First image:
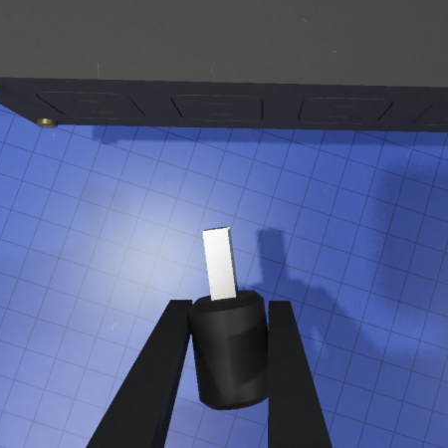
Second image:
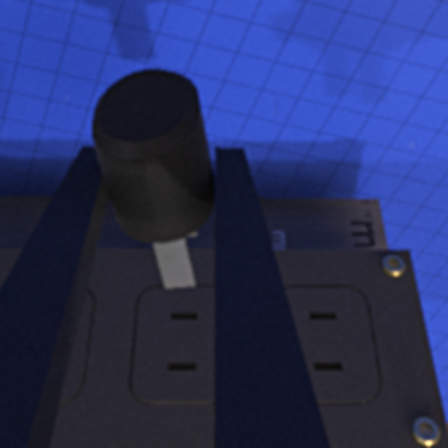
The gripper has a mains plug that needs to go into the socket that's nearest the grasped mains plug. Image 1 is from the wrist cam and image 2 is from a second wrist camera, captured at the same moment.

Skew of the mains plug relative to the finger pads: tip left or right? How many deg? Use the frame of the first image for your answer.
left, 9 degrees
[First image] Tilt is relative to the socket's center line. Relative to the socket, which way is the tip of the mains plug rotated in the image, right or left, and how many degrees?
Left, 9 degrees
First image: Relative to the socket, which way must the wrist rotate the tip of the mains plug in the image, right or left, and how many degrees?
Right, 9 degrees
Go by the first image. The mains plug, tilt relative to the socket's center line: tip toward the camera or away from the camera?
toward
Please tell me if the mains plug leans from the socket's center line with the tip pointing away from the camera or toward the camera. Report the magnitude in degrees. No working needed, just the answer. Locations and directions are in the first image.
toward, 3 degrees
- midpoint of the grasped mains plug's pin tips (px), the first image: [216, 227]
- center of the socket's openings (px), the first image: [219, 109]
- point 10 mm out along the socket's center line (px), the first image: [218, 144]
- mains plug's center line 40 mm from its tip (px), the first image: [235, 376]
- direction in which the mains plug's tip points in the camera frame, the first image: [-0.13, -0.99, 0.06]
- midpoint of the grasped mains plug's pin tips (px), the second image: [181, 259]
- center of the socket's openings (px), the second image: [183, 340]
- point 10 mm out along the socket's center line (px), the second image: [182, 317]
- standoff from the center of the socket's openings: 32.8 mm
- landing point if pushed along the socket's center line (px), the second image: [183, 340]
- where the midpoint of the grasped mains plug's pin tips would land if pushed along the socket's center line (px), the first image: [220, 109]
